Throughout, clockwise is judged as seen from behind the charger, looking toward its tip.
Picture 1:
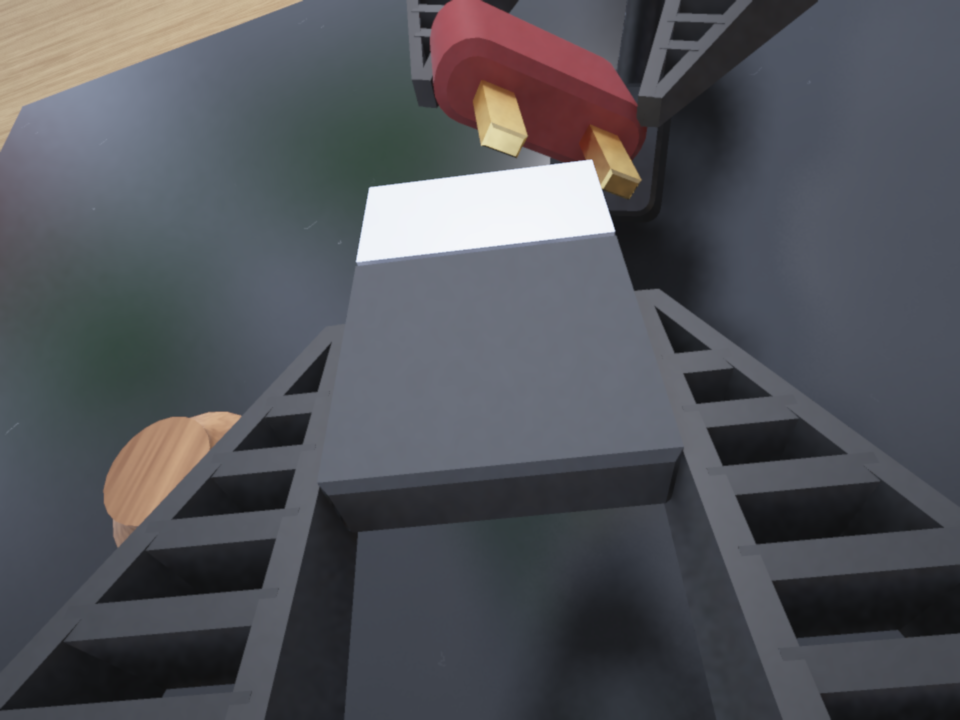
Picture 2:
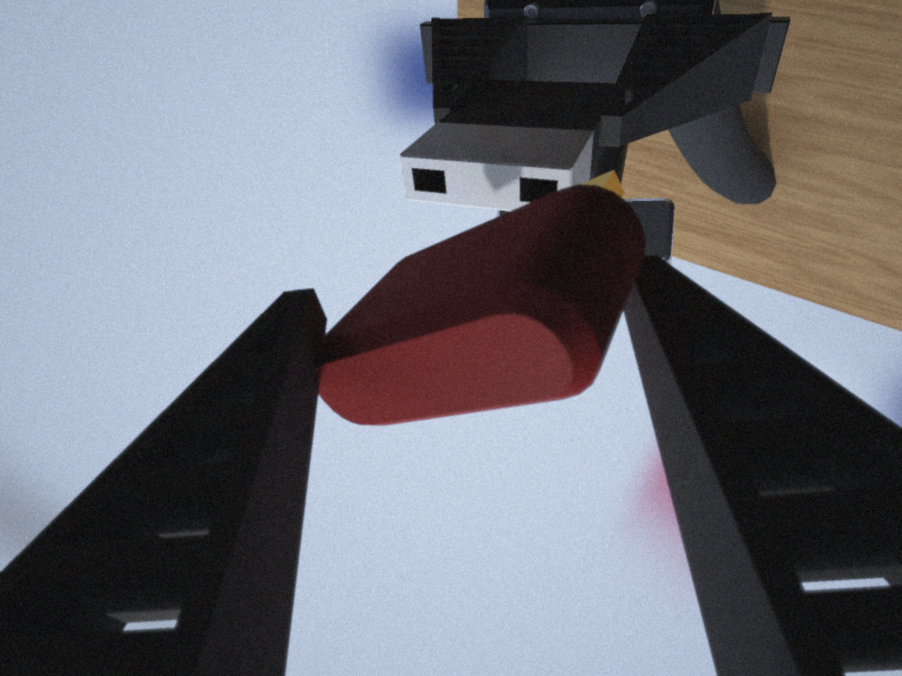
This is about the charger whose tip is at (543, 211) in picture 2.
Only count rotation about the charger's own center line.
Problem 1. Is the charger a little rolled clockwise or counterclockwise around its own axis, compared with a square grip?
Counterclockwise

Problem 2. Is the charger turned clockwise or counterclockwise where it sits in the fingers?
Counterclockwise
